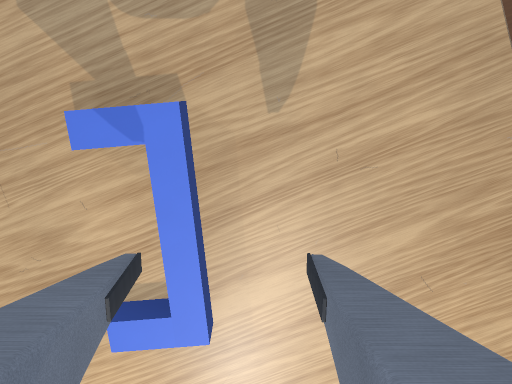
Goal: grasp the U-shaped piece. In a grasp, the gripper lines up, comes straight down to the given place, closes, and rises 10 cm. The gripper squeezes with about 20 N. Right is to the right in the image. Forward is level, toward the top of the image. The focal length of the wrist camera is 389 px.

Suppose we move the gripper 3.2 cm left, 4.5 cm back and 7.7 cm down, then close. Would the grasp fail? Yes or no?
No

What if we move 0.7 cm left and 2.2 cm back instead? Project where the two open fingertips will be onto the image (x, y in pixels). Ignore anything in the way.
(127, 313) and (287, 314)

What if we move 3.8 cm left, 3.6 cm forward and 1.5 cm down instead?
(50, 162) and (209, 163)

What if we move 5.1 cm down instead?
(169, 220) and (292, 220)

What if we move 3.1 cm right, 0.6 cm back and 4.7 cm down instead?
(230, 234) and (355, 235)
